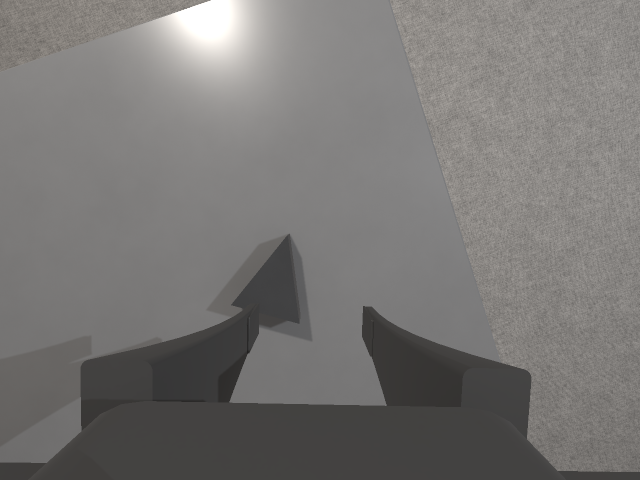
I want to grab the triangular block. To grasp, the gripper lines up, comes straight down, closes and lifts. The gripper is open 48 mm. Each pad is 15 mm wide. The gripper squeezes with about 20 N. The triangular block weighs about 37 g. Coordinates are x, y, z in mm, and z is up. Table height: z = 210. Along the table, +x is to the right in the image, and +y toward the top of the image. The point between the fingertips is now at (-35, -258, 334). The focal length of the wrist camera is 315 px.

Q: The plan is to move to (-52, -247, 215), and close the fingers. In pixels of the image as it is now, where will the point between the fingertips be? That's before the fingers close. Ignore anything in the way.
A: (292, 262)

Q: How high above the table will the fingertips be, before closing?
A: 5 mm

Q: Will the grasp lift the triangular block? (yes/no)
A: no

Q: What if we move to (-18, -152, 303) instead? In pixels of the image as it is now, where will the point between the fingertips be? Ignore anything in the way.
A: (342, 109)

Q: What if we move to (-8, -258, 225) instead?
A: (346, 277)
